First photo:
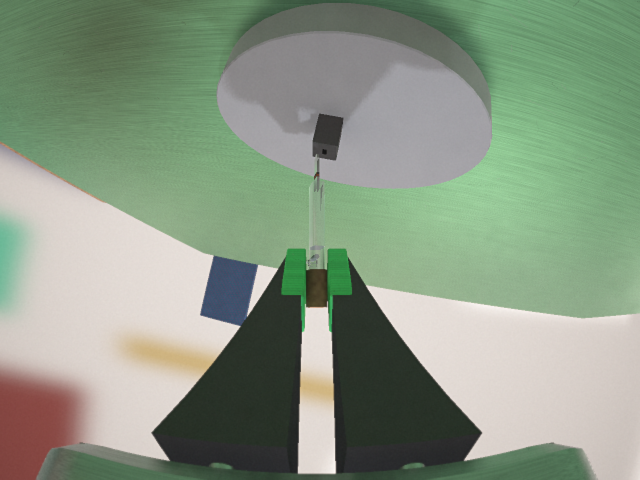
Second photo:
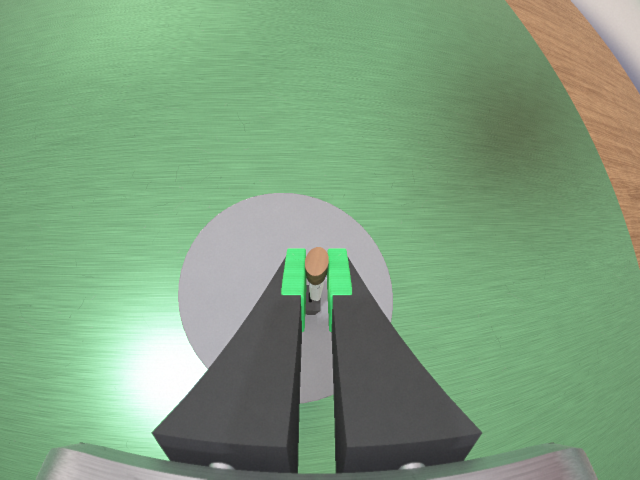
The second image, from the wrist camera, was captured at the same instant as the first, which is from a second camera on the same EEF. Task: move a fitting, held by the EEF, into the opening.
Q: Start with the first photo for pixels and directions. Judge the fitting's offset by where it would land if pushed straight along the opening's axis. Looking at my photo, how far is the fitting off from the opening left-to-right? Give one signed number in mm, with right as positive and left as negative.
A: -3.2 mm
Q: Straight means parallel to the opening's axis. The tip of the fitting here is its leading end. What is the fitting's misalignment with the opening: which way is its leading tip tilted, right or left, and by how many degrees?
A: Left, 11 degrees
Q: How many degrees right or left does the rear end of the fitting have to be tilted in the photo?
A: 11° left.
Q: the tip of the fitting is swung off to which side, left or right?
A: left
